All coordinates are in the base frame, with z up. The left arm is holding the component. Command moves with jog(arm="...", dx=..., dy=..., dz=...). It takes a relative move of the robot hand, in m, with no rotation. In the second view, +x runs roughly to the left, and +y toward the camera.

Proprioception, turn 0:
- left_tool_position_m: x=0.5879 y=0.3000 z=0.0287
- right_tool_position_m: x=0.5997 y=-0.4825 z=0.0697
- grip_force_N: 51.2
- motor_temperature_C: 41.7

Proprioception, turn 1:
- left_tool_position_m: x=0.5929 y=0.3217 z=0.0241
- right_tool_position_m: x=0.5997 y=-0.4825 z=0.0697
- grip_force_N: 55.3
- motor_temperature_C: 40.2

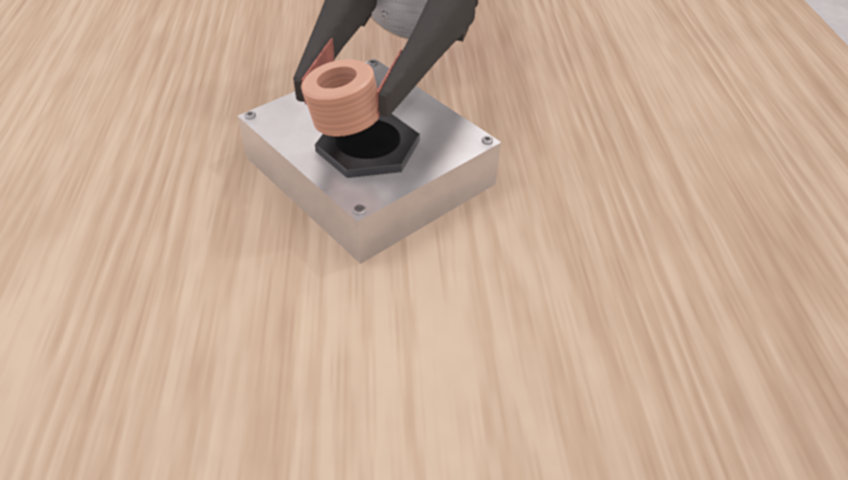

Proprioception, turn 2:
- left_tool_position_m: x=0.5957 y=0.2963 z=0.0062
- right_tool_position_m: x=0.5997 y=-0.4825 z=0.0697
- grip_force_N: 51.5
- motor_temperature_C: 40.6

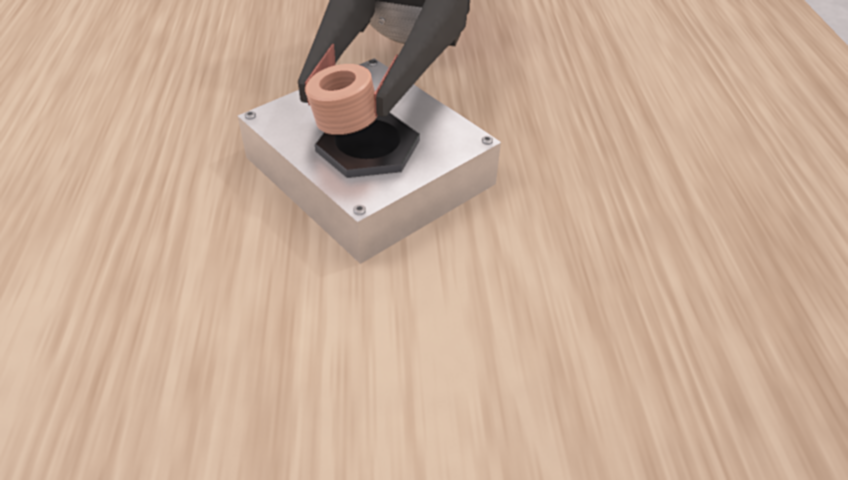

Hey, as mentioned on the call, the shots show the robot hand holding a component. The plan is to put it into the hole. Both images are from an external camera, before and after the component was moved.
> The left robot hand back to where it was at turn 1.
jog(arm="left", dx=-0.0028, dy=0.0254, dz=0.0179)
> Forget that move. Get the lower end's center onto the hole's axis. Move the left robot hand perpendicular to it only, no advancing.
jog(arm="left", dx=-0.0114, dy=0.0099, dz=0.0000)
